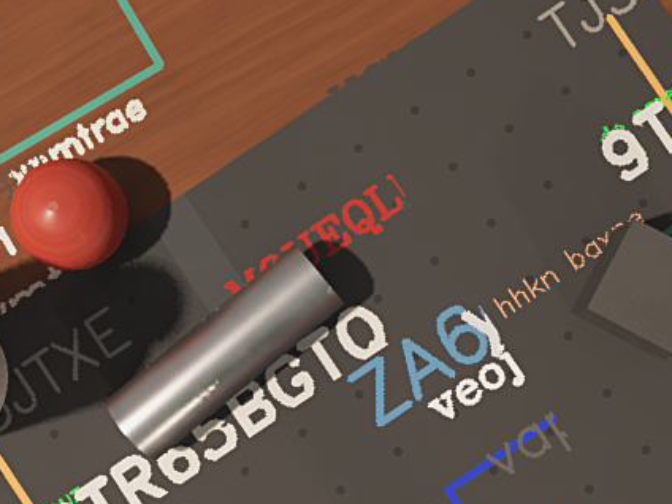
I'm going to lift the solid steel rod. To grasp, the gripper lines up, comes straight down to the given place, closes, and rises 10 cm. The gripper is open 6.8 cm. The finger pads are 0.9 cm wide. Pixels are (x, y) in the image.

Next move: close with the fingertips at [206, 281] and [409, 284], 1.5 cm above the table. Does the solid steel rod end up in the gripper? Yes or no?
No
